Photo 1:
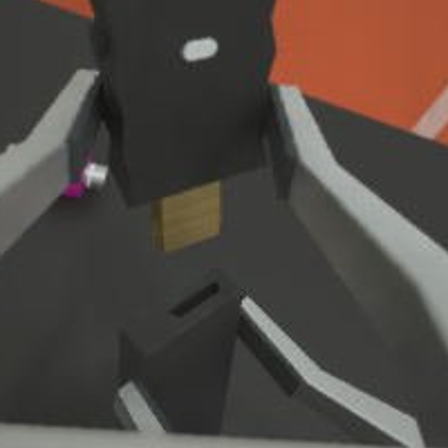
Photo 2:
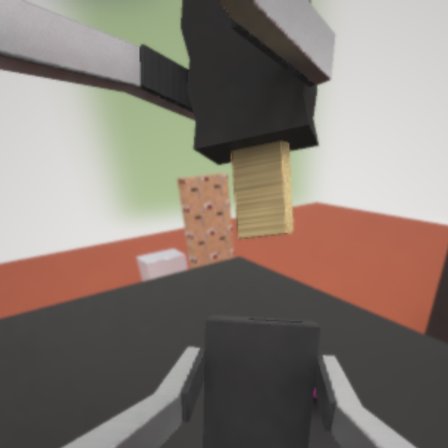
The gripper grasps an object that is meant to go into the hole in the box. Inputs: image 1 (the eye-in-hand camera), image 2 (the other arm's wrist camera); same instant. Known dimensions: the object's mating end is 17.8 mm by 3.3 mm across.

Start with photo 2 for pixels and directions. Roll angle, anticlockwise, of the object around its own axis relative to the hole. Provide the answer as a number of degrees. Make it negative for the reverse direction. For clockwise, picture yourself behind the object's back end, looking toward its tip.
-17.5

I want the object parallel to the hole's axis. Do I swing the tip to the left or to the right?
left

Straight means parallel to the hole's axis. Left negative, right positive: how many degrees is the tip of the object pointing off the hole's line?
7.4°

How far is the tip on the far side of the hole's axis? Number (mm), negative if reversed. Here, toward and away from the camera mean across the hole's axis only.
-0.7

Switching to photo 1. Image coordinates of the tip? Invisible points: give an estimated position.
[189, 238]

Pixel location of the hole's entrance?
[196, 299]

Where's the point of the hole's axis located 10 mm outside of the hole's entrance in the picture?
[199, 272]

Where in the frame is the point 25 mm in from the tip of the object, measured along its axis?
[187, 159]

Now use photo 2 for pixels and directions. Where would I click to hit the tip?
[263, 236]

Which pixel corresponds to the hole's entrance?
[275, 320]

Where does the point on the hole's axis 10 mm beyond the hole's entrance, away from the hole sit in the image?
[278, 288]

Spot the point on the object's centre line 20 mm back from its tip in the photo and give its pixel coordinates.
[258, 162]

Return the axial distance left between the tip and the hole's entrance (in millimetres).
25.2 mm

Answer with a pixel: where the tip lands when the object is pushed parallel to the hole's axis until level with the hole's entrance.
[258, 319]

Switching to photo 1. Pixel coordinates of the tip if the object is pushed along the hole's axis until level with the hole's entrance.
[183, 311]
